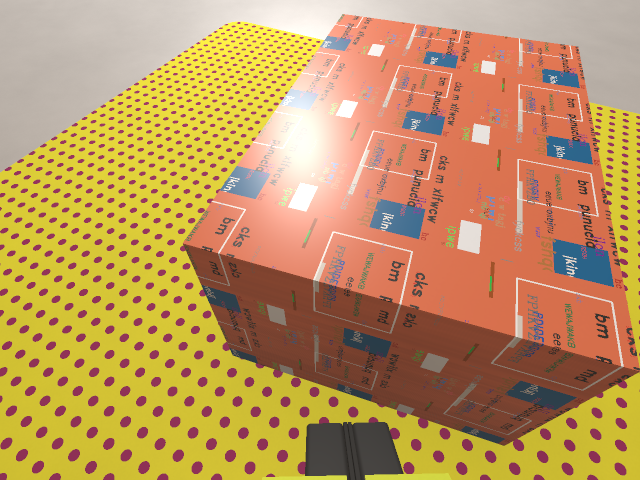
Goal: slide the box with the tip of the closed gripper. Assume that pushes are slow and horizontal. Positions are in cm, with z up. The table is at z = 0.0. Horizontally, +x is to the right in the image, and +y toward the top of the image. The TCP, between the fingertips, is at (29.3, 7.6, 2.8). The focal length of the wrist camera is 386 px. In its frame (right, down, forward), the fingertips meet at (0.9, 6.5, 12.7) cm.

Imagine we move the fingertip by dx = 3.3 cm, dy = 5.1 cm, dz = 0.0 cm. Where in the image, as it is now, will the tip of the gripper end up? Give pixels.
(421, 301)

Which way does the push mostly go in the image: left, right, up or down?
up

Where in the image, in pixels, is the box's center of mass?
(410, 196)

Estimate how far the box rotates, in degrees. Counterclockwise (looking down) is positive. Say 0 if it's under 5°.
12

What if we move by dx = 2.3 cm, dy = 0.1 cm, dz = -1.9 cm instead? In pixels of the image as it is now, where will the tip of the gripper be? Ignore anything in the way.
(407, 445)

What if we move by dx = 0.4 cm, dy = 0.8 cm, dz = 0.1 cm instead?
(358, 408)

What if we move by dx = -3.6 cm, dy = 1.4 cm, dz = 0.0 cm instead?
(244, 392)

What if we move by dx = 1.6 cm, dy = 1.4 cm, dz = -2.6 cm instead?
(380, 412)
